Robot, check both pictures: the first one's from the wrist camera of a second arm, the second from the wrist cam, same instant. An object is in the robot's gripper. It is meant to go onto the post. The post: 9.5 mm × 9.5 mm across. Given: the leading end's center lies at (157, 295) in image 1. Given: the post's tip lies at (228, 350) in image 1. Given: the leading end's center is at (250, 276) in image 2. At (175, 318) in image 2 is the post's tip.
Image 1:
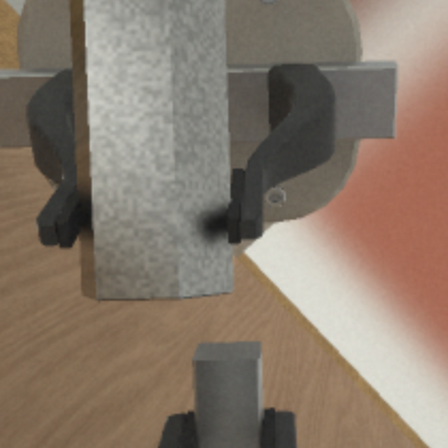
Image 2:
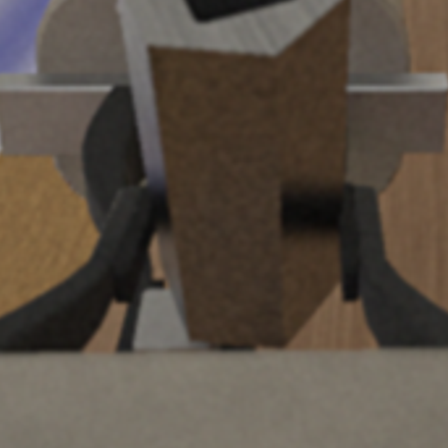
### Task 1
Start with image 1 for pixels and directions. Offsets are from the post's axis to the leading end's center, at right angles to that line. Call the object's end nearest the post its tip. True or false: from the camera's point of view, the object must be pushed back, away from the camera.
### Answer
False
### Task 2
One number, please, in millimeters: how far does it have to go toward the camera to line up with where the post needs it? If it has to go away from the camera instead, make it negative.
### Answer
+2 mm
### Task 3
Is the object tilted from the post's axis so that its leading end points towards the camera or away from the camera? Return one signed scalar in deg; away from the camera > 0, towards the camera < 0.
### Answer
-7.6
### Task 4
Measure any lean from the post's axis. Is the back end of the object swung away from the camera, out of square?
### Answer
Yes
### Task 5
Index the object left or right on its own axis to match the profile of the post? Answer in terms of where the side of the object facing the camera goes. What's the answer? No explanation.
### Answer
Left
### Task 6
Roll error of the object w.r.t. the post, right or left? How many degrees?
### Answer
Right, 23.7°
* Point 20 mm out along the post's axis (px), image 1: (223, 212)
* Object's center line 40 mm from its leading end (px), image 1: (146, 11)
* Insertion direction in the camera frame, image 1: [0.02, 0.98, 0.18]
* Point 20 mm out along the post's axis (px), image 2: (162, 203)
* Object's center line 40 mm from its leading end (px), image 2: (235, 32)
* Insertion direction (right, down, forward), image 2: [-0.03, 0.84, 0.54]
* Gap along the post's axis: 8 mm
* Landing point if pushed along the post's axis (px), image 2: (252, 321)
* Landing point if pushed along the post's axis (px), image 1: (160, 351)
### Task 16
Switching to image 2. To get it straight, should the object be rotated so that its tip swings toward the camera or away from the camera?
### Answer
Toward the camera
